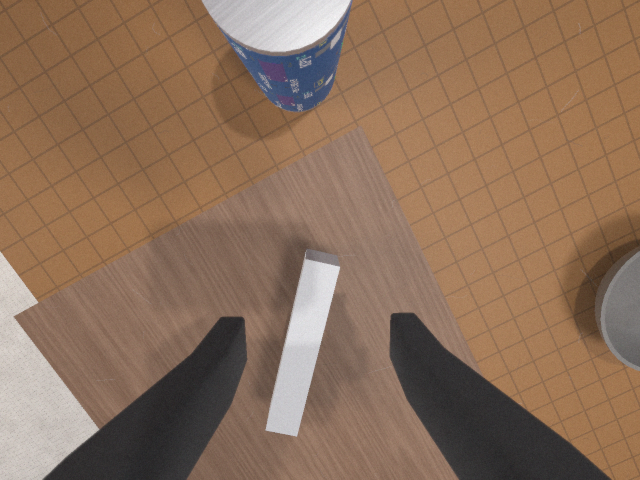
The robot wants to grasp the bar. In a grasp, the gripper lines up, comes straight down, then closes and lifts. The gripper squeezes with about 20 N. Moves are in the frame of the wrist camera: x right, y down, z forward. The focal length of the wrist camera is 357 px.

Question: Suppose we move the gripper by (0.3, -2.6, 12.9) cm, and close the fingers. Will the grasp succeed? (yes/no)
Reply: yes
